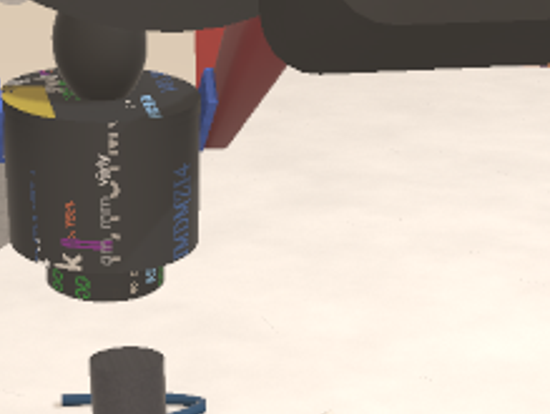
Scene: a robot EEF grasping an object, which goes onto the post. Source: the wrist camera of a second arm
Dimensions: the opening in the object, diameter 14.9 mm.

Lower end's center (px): (105, 278)
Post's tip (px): (126, 359)
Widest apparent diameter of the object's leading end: 118 px
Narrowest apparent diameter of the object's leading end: 46 px
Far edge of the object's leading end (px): (105, 256)
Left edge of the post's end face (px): (88, 360)
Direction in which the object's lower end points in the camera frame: [-0.05, 0.84, 0.54]
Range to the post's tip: 25.8 cm
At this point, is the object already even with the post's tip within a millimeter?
No
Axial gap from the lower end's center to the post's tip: 13.3 mm
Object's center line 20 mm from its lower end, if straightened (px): (98, 169)
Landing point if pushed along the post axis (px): (110, 347)
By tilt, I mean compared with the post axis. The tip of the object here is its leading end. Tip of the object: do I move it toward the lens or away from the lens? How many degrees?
Toward the lens, 7°
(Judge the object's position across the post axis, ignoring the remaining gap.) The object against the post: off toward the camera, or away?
away
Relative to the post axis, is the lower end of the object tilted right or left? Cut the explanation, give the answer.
Left
